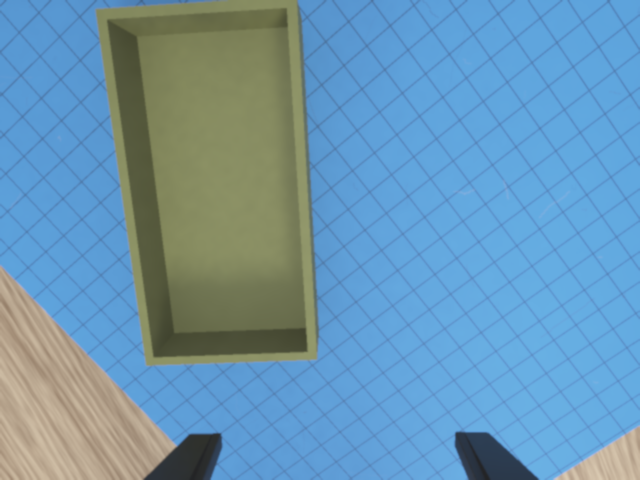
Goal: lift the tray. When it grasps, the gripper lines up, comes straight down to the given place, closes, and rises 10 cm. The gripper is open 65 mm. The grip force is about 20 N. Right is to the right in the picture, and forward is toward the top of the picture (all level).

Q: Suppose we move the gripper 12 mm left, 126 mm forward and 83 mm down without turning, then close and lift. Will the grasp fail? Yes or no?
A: No

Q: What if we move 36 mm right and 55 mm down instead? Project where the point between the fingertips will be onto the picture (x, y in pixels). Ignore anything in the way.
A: (426, 351)

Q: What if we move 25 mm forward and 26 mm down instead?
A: (337, 319)

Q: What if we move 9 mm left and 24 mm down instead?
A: (309, 392)

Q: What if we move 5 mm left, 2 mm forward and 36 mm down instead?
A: (323, 369)

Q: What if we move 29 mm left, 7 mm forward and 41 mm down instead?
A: (258, 348)

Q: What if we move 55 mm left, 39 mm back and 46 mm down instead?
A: (199, 450)
